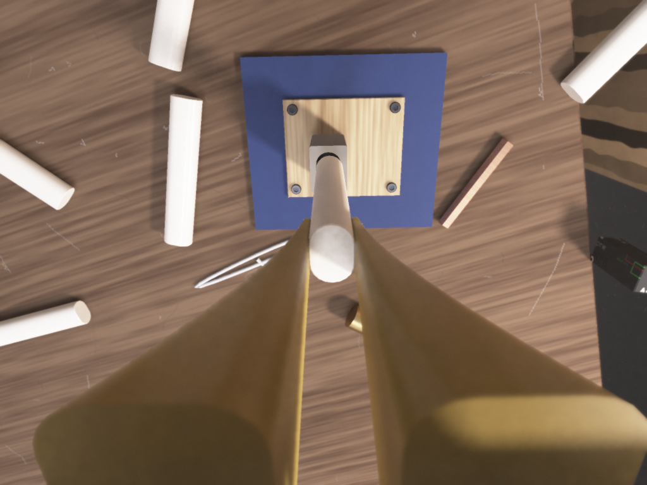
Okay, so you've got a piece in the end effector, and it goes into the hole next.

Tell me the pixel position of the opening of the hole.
(328, 169)
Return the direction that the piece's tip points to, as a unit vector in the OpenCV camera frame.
[0.01, -0.39, 0.92]
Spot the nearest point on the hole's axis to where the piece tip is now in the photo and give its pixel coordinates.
(328, 177)
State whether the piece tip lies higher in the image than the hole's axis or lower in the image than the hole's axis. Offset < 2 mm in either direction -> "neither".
neither
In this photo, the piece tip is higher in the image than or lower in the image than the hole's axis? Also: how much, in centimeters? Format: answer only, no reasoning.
higher, 0.16 cm
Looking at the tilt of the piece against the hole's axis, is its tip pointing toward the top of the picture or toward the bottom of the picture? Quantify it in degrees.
0.0°
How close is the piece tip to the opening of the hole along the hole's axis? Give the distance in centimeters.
Unclear from nearly end-on: about 1.20 to 3.50 cm. A side view would help.
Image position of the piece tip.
(329, 174)
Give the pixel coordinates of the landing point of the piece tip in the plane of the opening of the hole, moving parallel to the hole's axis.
(329, 166)
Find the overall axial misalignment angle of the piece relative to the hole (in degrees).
0.0°
